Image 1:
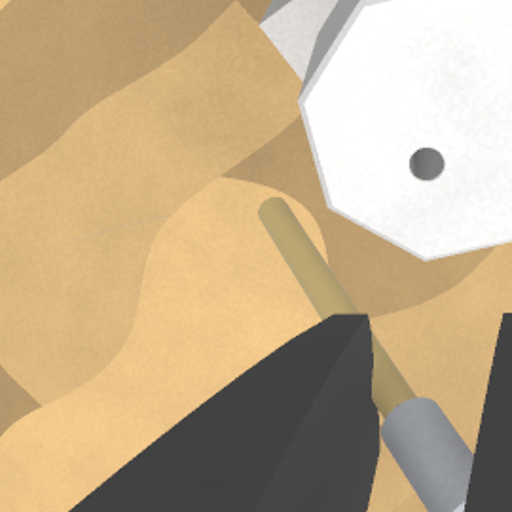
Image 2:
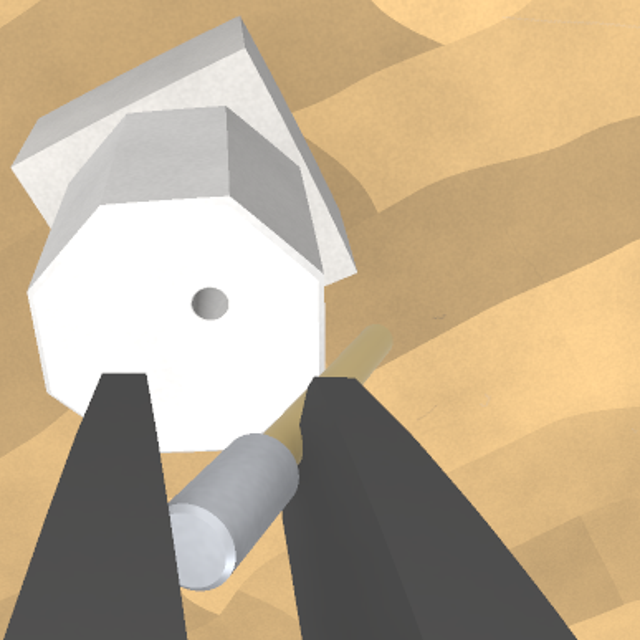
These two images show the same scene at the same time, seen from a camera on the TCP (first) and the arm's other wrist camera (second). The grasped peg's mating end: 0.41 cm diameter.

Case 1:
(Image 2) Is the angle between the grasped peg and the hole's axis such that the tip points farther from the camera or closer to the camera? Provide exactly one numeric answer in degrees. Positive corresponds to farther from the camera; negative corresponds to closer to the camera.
17
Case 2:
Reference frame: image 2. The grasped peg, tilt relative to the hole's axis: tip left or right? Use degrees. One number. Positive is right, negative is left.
19
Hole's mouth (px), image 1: [426, 164]
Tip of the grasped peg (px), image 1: [272, 209]
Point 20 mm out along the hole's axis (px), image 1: [431, 221]
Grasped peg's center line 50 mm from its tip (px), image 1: [437, 462]
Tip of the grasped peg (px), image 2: [377, 339]
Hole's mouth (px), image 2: [210, 304]
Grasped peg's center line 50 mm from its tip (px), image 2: [233, 501]
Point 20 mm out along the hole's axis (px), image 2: [207, 389]
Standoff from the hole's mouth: 7.7 mm
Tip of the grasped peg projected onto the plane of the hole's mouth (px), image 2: [369, 309]
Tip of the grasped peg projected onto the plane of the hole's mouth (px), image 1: [277, 188]
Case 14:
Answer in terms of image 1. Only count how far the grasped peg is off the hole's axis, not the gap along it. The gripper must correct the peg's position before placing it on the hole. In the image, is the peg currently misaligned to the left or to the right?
To the left
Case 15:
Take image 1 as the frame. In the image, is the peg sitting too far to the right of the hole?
No
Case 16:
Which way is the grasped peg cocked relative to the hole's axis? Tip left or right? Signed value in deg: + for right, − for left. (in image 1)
-24
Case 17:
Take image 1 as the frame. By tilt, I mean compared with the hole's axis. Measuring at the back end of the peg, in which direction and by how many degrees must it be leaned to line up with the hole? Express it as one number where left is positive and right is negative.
+24°
